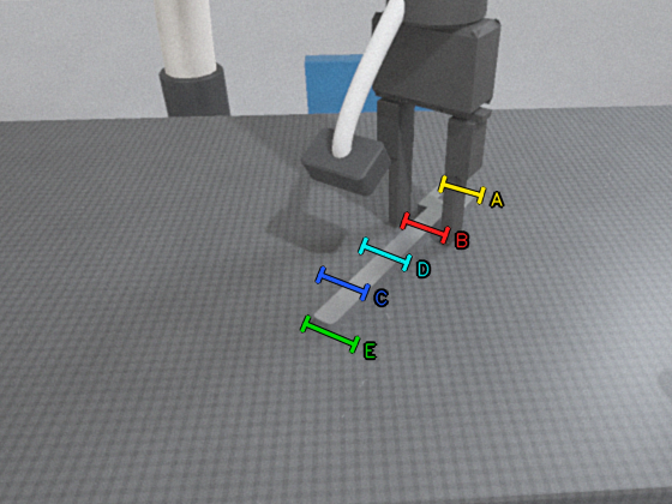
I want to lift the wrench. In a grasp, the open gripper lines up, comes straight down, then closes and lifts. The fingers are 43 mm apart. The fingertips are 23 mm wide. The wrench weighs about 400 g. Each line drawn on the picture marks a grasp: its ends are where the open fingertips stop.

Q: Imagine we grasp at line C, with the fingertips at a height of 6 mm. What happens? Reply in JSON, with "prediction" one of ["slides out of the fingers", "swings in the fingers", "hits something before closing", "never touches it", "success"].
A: {"prediction": "hits something before closing"}
